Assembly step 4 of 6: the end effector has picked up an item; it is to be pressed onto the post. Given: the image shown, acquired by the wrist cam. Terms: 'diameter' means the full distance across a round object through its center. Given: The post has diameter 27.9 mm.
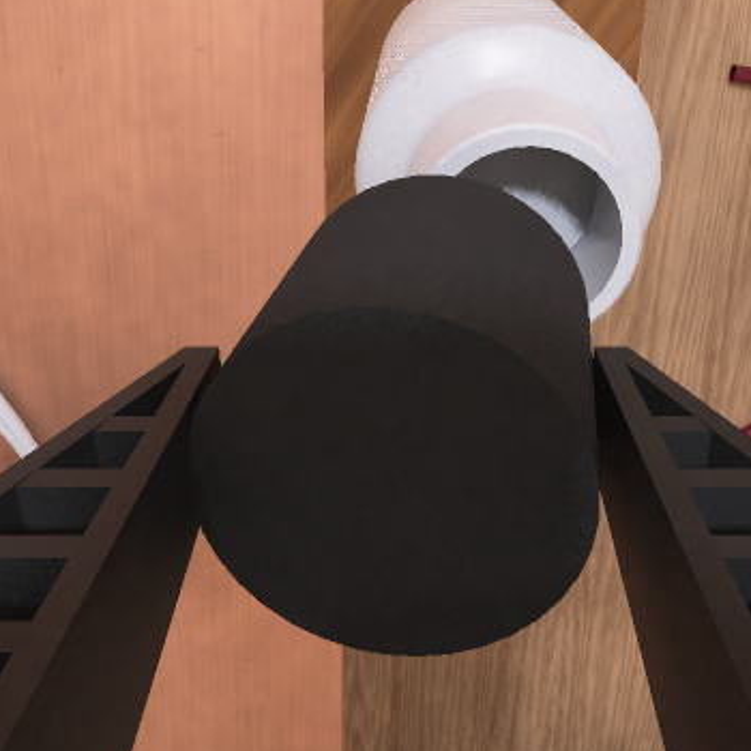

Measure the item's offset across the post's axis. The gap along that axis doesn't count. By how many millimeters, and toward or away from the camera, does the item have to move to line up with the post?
2.0 mm toward the camera.
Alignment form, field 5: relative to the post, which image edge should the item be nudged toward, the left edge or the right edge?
Right edge
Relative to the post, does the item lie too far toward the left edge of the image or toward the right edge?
It lies too far toward the left edge.
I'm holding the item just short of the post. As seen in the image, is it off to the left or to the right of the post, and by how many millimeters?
To the left, 10.7 mm
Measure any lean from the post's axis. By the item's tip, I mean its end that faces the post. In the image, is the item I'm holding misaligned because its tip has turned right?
Yes
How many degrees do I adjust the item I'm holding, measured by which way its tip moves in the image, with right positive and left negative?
-8°
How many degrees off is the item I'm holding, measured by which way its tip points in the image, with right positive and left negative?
8°
